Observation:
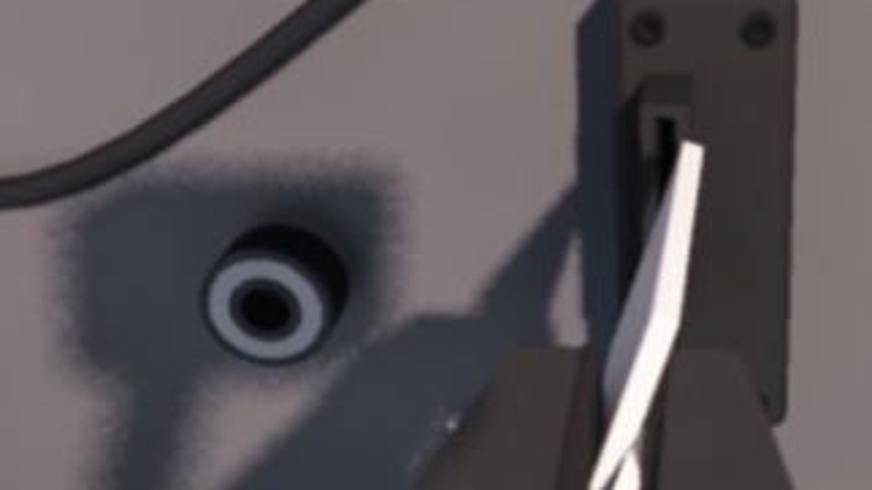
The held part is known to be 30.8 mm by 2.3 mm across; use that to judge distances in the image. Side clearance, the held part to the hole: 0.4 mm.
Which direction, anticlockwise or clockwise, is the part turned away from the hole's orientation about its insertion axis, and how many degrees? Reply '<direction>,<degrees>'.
clockwise,18.2

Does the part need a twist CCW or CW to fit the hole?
It needs an 18.2° twist CCW.

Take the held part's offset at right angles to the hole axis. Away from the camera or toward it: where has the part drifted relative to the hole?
Toward it

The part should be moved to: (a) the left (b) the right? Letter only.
b

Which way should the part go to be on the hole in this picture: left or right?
right

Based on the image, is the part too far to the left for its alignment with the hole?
Yes

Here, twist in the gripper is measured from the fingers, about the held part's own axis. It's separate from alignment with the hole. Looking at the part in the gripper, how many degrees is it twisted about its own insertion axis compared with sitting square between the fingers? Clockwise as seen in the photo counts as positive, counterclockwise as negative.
18.2°
